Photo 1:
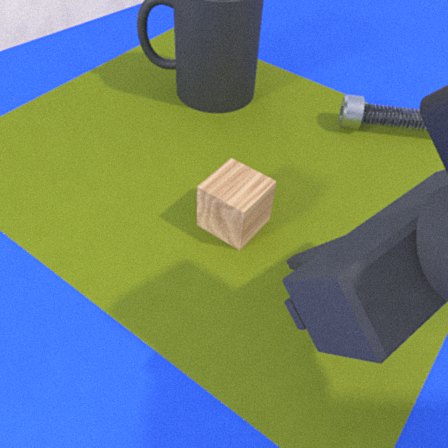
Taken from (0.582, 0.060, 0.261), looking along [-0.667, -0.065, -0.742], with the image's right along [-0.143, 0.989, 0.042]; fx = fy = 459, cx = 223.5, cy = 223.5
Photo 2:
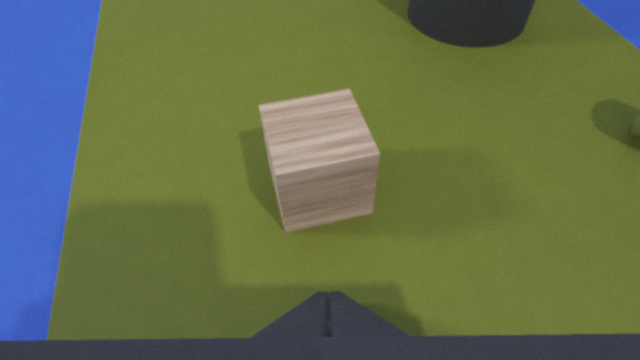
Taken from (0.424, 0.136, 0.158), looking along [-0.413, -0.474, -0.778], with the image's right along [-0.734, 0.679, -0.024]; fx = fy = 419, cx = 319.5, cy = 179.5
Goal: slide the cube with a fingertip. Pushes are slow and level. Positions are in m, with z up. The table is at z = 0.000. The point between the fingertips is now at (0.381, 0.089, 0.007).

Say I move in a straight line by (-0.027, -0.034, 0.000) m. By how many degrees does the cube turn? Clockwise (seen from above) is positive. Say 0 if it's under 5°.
0
